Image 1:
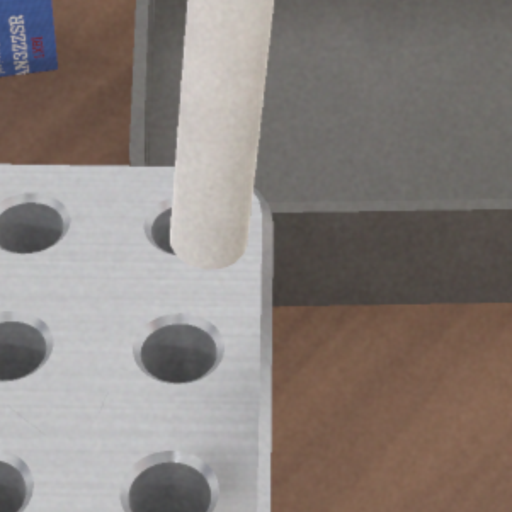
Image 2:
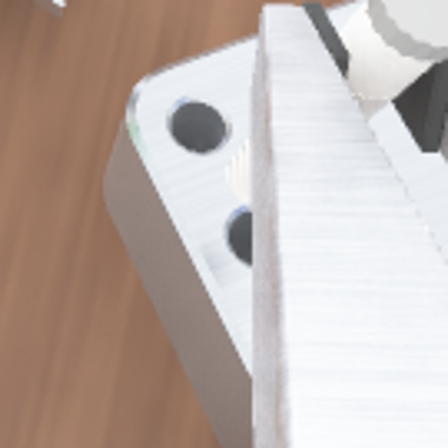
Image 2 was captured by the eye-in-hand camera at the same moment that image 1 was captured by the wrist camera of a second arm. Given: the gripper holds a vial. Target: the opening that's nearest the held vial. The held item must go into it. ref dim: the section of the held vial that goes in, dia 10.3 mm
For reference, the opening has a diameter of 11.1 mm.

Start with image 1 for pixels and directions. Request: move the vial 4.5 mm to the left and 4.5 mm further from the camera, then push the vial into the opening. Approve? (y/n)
No. Tilt the vial's back end 5 degrees to the left and 7 degrees nearer to the camera, pivoting on its leading end. Then make that move, and guide it straight in.
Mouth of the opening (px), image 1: [178, 348]
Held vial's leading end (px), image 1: [208, 246]
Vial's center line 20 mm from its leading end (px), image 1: [219, 123]
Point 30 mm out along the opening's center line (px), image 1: [173, 200]
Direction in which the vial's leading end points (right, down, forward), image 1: [-0.09, 0.82, 0.56]
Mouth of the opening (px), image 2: [258, 236]
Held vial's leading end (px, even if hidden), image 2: [255, 178]
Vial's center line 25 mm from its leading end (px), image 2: [288, 144]
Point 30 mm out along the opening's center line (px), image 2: [297, 181]
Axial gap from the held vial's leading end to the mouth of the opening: 25.6 mm
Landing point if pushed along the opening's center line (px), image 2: [226, 225]
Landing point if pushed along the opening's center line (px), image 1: [210, 371]
